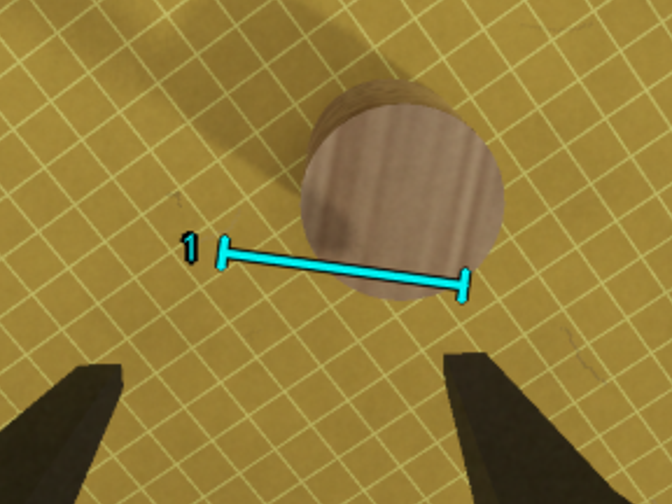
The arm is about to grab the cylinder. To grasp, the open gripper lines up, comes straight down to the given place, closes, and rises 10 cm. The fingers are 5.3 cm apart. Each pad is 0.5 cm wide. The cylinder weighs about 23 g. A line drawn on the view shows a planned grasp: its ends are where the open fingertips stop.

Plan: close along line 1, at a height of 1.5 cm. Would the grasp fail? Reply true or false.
true
